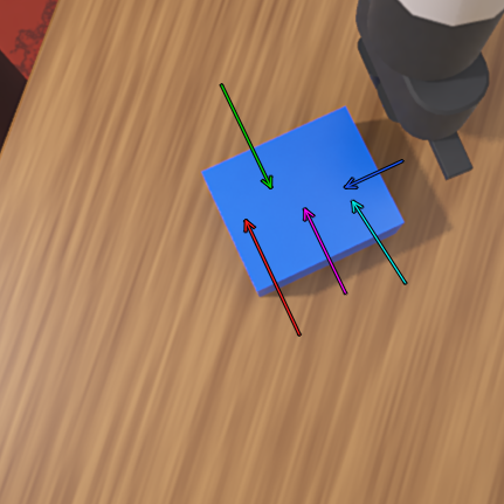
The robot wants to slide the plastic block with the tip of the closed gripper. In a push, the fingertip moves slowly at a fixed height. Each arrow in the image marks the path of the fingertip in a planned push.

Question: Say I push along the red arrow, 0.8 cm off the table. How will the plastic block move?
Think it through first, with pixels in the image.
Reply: The push goes from (299, 334) to (245, 220).
In the image, it goes mostly up.
The center of mass is at (301, 203).
The push's line passes left of the center of mass.
Pushing up, left of the center of mass, turns it clockwise.
Answer: It slides, and turns clockwise by about 45° (seen from above).
